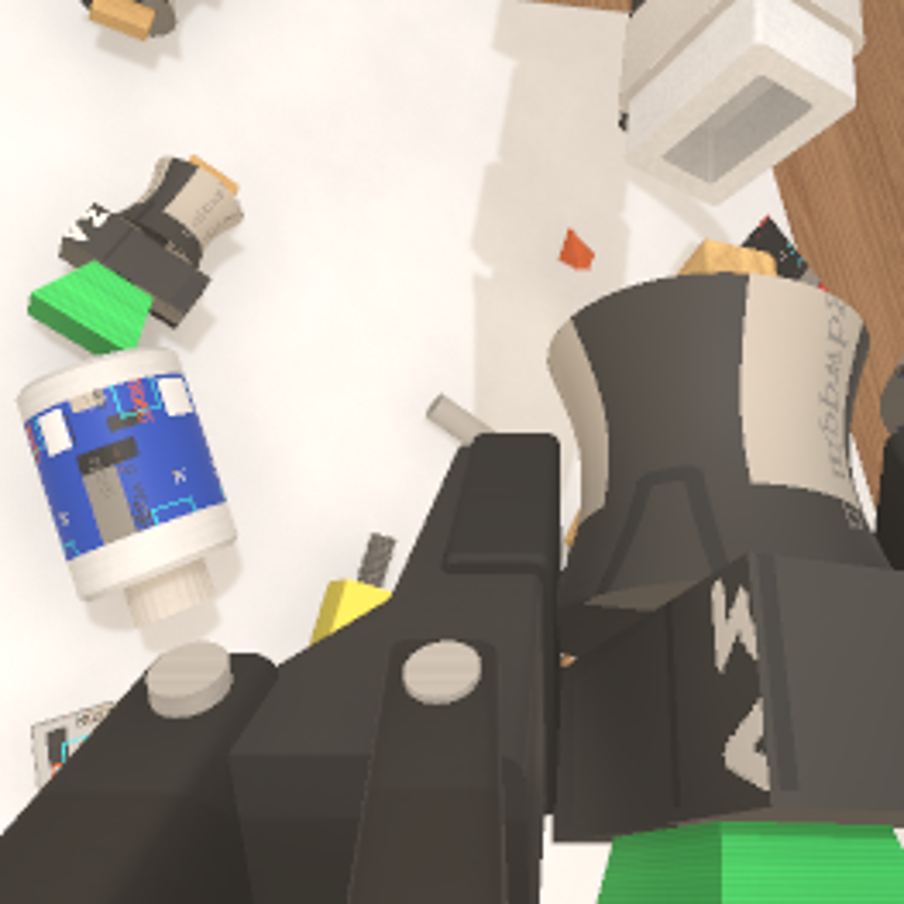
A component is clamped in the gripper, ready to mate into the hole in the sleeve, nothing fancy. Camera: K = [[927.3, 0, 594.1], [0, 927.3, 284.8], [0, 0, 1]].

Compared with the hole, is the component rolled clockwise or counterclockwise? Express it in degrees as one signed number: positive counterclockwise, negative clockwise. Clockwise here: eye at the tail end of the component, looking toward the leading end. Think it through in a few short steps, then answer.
Across its leading end, its midline runs from (668, 284) to (731, 297)
Matched to the hole, that would run from (672, 280) to (727, 301)
So it's rolled about 13° counterclockwise
=> 13
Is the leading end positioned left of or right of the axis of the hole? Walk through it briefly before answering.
Leading end at (700, 290), hole at (734, 133)
Gap along the axis ≈ 24.6 mm
Pushed straight in, it lands at (705, 124)
Its miss has a component of 28.8 px left
Scale that way ≈ 8.03 px/mm
Offset = 28.8 / 8.03 = 3.6 mm
=> Left
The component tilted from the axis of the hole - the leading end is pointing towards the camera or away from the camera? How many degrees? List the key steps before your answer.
If it were straight, the component would be seen about 58° from end-on
It's seen about 57° from end-on
Its tail end leans 58 - 57 = 1° towards the camera, so its leading end points away from the camera
=> 1° away
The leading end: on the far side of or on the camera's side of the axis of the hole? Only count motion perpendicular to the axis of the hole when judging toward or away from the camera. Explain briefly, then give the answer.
Leading end at (700, 290), hole at (734, 133)
Gap along the axis ≈ 24.6 mm
Pushed straight in, it lands at (705, 124)
Its miss has a component of 9.1 px towards the camera
Scale that way ≈ 5.38 px/mm
Offset = 9.1 / 5.38 = 1.7 mm
=> Camera's side
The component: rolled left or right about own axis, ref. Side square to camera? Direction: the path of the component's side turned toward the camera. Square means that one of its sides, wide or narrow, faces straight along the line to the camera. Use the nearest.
Right
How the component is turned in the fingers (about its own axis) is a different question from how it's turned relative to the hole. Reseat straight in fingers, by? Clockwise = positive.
-20°
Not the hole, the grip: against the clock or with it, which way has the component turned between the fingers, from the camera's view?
with
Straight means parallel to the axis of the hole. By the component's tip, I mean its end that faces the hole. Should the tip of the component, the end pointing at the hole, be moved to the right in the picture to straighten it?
Yes
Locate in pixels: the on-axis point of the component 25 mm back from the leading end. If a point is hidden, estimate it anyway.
(717, 508)
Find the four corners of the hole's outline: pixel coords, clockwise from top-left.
(659, 158), (760, 73), (815, 106), (711, 184)
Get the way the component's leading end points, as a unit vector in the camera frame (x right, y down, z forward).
[0.00, -0.83, 0.56]
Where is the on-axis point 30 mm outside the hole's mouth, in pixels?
(732, 342)
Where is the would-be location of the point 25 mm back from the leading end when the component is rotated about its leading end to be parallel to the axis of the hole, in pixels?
(693, 509)
